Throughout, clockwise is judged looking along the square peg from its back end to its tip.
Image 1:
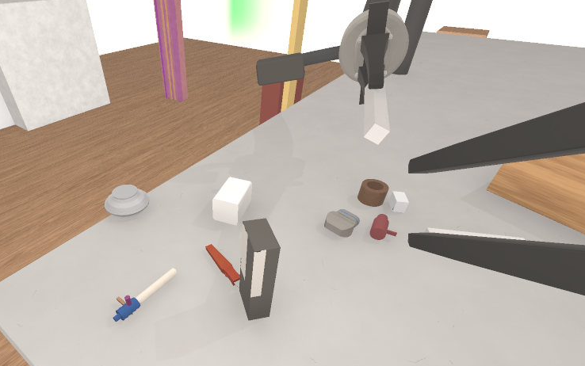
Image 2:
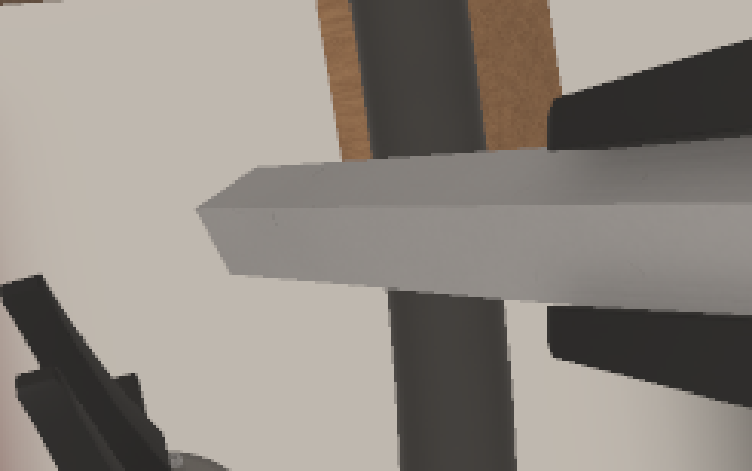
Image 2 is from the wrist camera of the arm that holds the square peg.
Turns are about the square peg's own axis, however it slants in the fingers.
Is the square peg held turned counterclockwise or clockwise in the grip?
counterclockwise
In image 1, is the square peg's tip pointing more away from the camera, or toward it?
toward
